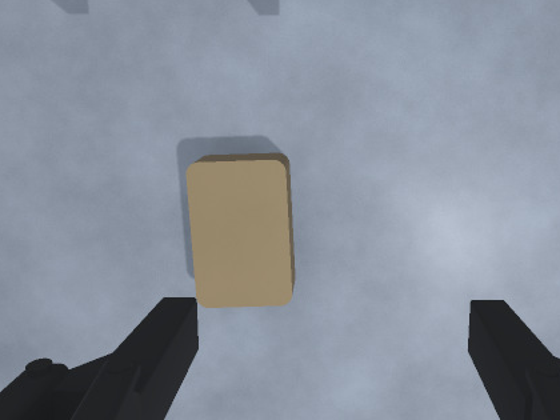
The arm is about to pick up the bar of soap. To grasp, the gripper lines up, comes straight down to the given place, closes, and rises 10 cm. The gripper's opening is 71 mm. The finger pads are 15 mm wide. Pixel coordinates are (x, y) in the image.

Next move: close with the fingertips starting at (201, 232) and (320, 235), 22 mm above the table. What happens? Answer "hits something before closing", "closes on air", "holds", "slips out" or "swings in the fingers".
hits something before closing
